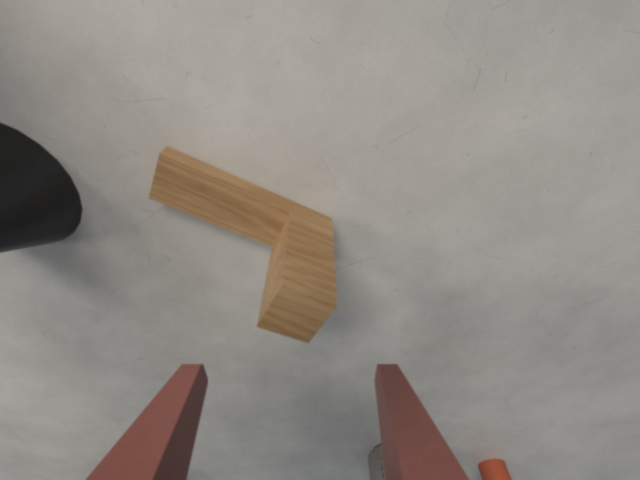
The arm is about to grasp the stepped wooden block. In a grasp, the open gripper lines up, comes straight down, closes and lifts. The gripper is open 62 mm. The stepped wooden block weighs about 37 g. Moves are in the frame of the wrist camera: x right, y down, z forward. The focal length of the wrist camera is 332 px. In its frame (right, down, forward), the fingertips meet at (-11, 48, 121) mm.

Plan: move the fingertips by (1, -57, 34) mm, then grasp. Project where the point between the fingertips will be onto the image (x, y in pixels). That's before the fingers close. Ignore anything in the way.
(299, 220)

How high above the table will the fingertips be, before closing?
28 mm

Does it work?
No.

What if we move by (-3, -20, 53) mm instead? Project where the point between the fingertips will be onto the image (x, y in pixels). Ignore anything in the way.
(294, 293)

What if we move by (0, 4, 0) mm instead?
(290, 381)

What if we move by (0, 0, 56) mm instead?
(300, 329)

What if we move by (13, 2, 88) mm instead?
(323, 319)

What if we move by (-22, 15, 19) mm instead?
(242, 390)

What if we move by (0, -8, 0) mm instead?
(290, 349)

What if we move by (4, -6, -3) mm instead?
(300, 357)

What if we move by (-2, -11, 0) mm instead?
(284, 341)
